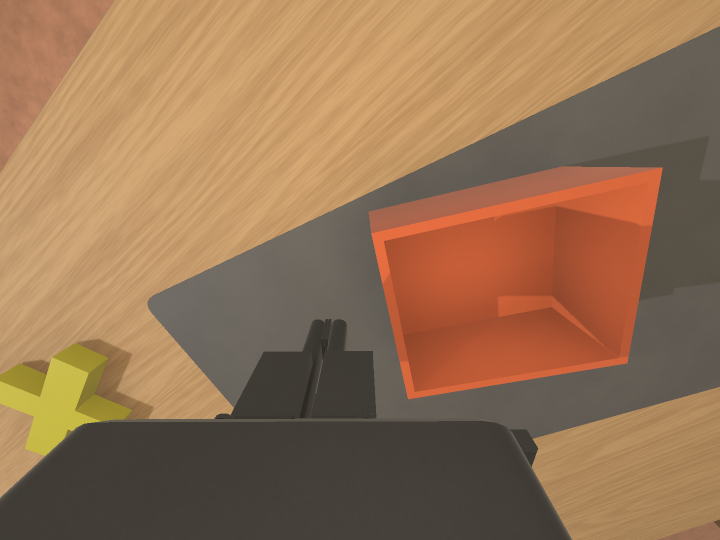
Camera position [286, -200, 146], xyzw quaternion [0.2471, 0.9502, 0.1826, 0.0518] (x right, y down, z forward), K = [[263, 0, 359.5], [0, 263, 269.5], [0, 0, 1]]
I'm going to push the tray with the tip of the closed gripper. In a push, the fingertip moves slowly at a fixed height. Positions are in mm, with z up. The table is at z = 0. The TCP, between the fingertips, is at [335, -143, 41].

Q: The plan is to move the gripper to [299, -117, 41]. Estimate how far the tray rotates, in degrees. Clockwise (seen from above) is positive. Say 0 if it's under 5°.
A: -9

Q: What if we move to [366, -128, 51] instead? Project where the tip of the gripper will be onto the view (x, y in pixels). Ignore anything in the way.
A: [288, 394]

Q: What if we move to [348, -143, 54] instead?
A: [301, 359]
